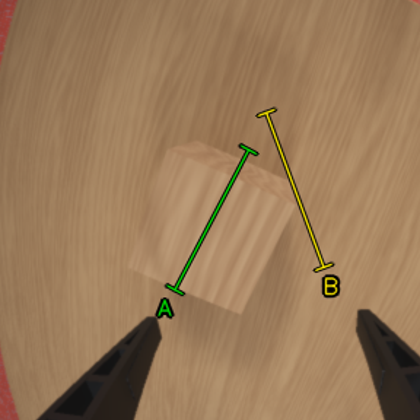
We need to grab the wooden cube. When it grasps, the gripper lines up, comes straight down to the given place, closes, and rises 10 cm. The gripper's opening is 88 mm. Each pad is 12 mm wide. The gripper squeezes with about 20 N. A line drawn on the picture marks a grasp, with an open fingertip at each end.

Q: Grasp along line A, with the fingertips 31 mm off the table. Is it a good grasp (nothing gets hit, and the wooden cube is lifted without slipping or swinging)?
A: Yes
